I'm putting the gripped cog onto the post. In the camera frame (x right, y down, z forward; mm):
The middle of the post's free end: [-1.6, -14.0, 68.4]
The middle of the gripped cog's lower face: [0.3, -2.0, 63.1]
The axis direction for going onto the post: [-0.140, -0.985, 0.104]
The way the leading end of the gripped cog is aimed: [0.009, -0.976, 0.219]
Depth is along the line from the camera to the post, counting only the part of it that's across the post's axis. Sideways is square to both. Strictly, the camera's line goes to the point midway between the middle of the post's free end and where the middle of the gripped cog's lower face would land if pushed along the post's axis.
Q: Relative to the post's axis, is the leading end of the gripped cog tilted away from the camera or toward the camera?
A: Away
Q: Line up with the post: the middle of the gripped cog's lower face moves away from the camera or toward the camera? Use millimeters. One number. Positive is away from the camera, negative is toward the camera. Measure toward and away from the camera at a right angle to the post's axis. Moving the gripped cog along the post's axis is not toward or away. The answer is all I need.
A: +4.0
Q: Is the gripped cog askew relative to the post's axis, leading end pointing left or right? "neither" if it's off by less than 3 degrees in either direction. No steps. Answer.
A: Right
